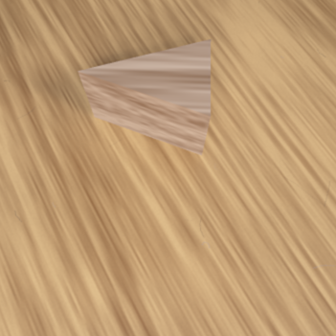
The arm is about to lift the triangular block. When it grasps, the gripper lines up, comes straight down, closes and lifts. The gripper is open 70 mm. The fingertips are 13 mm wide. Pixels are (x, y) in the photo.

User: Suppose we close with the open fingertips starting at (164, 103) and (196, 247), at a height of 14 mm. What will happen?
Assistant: A finger hits the triangular block on the way in.
